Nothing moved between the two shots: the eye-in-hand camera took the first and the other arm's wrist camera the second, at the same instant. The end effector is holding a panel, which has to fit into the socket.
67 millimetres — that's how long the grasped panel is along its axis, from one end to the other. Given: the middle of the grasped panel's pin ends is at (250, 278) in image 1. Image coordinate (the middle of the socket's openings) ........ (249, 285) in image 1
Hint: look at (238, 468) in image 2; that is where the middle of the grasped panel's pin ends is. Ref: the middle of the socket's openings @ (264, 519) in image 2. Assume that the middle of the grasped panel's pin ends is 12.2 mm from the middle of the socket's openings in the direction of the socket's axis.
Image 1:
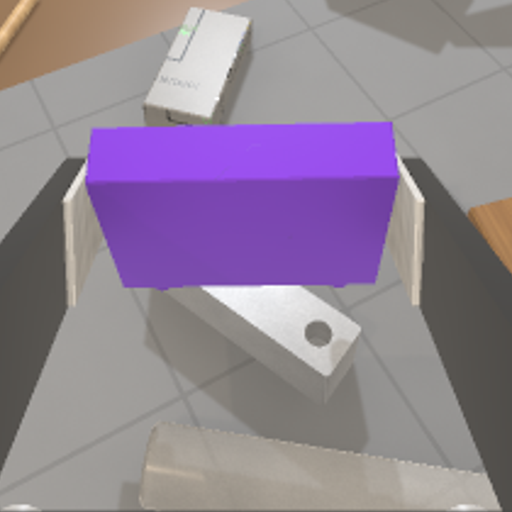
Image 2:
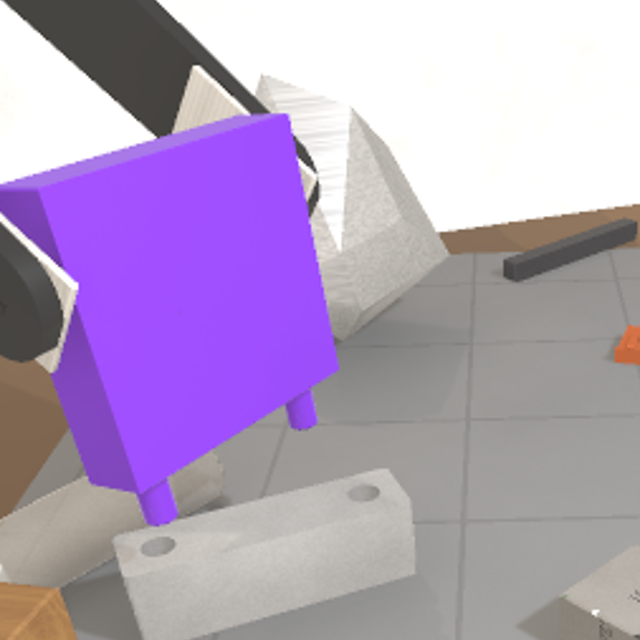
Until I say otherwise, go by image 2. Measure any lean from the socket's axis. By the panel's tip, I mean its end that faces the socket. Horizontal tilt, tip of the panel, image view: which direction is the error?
Right
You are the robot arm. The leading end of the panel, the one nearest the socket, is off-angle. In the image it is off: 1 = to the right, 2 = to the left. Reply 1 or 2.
1
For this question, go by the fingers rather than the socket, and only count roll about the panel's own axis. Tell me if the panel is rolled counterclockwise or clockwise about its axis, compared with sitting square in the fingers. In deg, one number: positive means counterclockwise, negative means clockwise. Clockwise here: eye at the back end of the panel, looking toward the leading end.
0.1
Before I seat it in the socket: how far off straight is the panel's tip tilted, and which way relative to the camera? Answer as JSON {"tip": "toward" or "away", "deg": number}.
{"tip": "toward", "deg": 5.7}
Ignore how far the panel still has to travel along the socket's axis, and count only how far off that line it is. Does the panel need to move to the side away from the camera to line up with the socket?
No
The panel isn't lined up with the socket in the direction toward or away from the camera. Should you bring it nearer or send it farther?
Nearer
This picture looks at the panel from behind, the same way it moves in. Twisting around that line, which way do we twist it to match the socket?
Clockwise.
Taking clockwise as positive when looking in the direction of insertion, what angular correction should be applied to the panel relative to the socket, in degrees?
37.2°
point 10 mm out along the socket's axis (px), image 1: (249, 268)
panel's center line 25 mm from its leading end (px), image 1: (247, 238)
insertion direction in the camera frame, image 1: [0.00, 0.70, 0.72]
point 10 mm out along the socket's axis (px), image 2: (256, 481)
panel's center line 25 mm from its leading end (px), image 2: (209, 361)
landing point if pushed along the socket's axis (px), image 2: (248, 514)
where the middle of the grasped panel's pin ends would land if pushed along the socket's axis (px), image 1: (249, 299)
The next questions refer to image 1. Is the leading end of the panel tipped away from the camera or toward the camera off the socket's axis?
away
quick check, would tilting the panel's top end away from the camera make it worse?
no
